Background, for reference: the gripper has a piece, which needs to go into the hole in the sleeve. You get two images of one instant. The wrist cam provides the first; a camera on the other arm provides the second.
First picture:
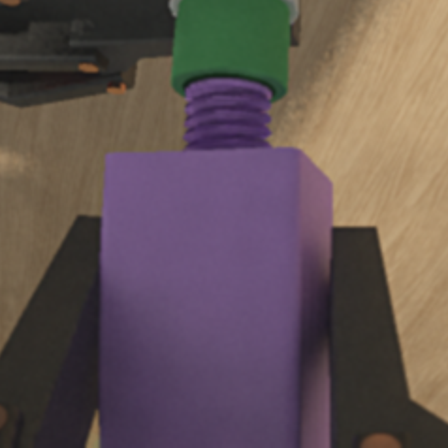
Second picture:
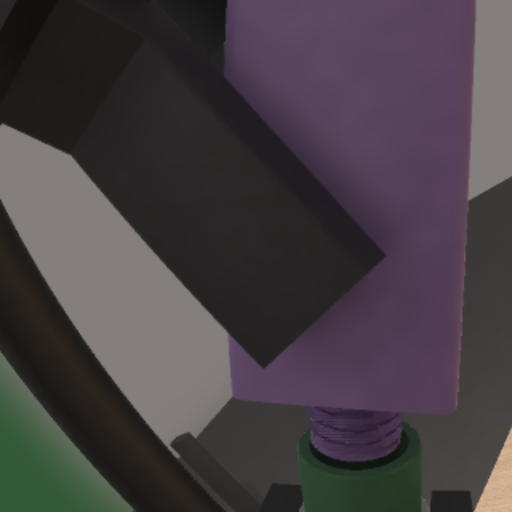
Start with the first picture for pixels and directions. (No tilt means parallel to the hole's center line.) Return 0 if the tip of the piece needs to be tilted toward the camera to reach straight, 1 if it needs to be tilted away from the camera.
1
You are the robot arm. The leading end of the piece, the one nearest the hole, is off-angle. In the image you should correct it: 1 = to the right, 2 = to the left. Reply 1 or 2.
1
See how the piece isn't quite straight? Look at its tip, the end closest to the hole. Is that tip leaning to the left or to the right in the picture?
Left
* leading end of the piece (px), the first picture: (228, 91)
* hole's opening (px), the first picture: (229, 90)
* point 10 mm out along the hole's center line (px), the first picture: (225, 142)
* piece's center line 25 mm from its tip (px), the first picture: (225, 229)
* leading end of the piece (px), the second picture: (355, 438)
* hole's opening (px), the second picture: (358, 441)
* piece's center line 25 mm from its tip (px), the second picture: (355, 301)
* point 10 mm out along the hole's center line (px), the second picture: (355, 390)
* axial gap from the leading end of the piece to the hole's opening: 0.05 cm
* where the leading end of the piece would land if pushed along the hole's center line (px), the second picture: (356, 441)
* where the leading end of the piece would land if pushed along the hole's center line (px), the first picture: (228, 89)
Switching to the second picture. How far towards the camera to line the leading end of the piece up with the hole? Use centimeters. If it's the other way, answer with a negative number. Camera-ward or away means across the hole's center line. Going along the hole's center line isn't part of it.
0.02
